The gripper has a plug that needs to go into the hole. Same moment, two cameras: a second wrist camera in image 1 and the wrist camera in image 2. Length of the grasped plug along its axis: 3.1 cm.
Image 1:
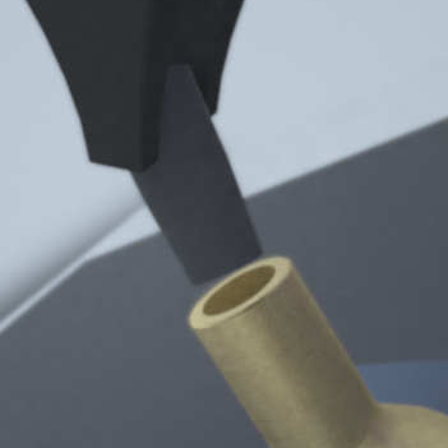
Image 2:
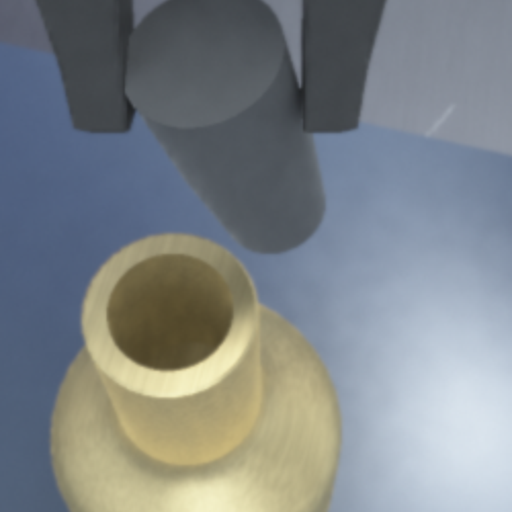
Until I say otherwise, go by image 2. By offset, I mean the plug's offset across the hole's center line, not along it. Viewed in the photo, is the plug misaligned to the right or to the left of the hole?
Right
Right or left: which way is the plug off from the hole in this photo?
It's off to the right.
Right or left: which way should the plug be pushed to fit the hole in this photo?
It should be pushed to the left.
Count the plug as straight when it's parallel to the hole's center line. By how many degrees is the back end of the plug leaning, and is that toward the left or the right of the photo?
12°, toward the left.
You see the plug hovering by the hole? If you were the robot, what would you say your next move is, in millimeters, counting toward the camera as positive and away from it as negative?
+8 mm
